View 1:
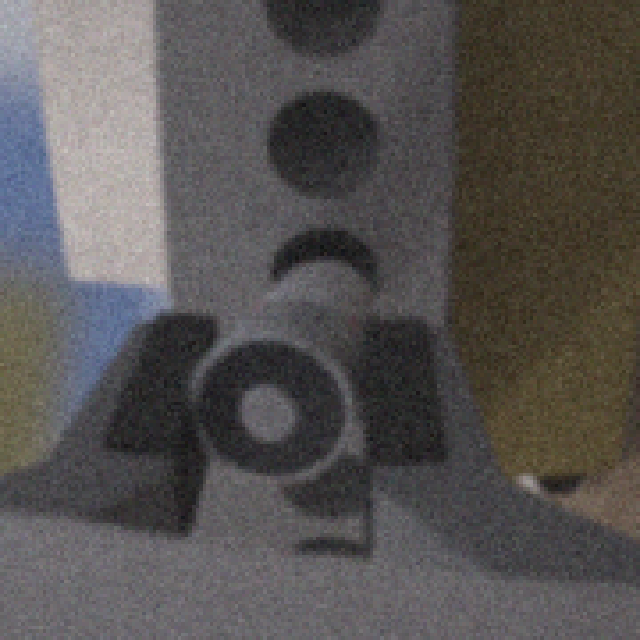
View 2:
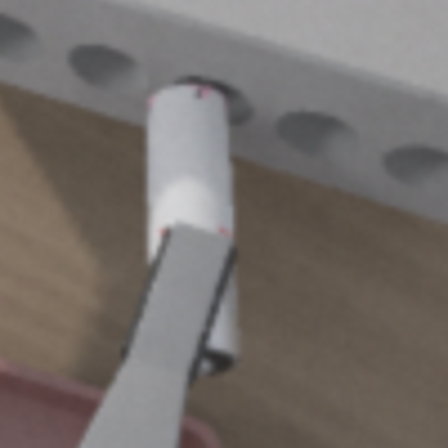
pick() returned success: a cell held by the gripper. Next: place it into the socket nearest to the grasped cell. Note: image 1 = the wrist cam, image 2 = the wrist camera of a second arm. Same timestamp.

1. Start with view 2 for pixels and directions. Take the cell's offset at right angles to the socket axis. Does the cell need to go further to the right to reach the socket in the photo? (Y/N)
Y
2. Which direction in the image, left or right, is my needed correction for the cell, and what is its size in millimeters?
Right, 4 mm
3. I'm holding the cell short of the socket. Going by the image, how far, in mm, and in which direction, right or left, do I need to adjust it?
4 mm, right
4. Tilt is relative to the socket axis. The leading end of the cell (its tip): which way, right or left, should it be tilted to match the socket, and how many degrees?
Right, 18°
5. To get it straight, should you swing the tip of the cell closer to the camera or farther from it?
closer
